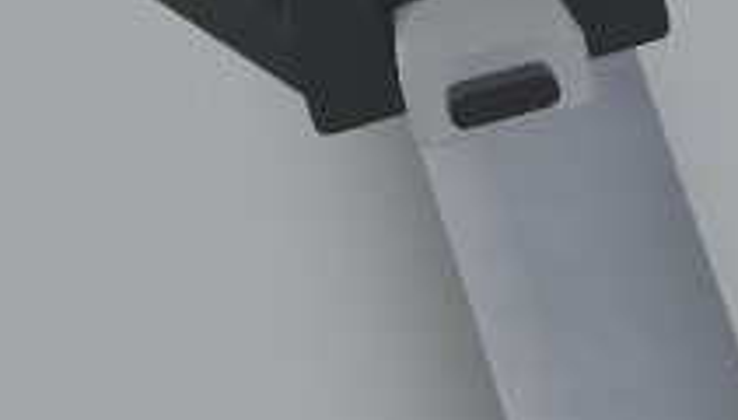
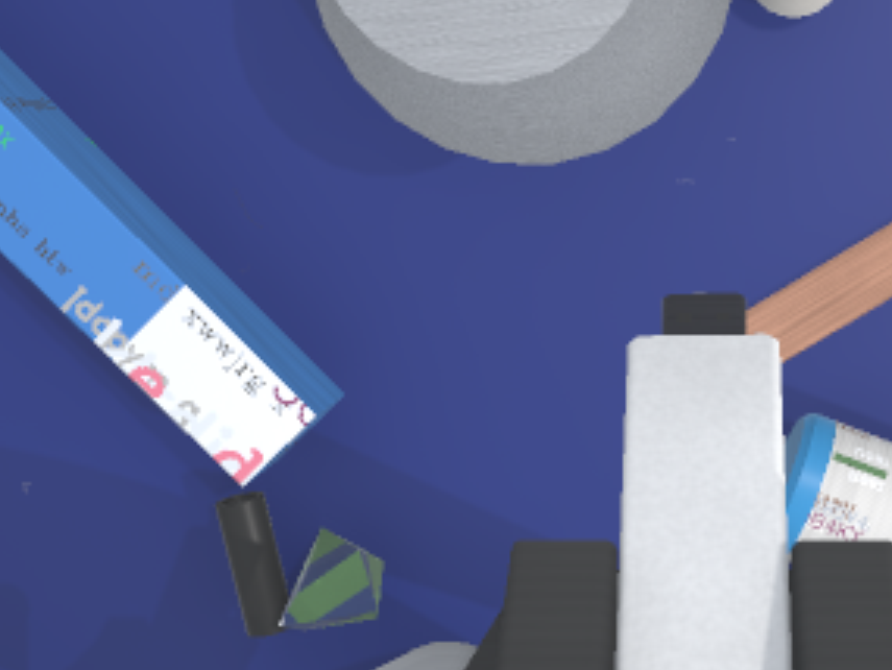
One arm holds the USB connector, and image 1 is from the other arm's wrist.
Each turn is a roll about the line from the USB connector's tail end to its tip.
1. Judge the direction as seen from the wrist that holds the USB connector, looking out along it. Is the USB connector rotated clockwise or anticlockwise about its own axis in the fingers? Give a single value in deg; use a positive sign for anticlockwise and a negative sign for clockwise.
1.4
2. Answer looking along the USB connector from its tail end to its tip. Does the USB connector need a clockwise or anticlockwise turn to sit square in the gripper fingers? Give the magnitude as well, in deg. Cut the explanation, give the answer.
clockwise, 1.4 deg
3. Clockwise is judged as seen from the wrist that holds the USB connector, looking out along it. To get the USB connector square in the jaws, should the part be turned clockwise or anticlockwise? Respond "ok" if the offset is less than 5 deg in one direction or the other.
ok
